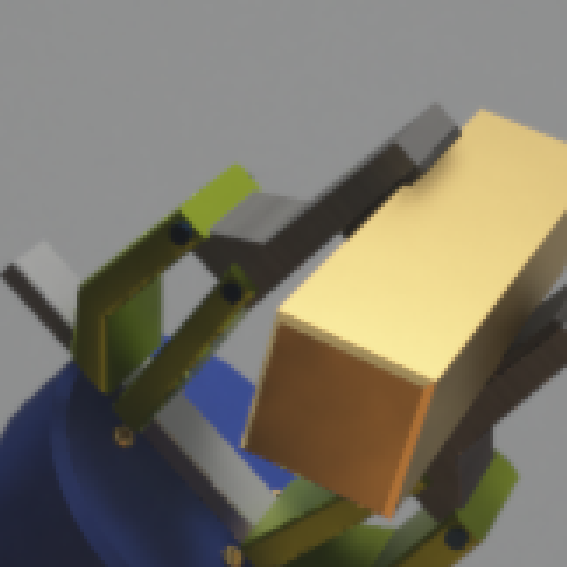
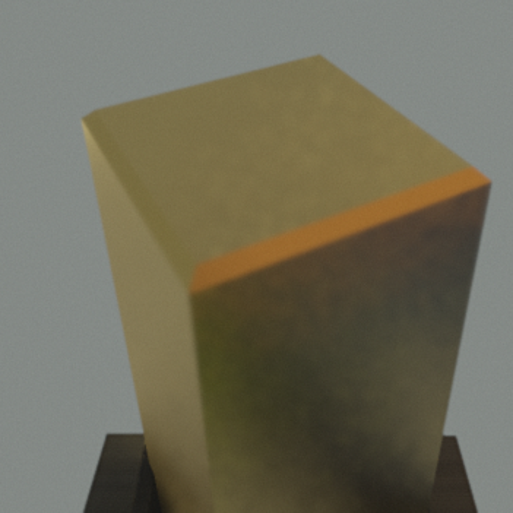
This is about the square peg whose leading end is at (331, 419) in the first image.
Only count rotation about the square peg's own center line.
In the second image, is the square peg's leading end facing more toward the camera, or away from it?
toward
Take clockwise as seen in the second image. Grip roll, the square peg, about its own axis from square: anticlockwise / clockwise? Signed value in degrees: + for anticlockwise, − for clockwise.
29
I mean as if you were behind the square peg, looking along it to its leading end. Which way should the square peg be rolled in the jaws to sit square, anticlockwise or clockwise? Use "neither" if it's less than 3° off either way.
anticlockwise
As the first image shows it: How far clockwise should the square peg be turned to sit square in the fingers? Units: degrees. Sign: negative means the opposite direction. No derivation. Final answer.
29
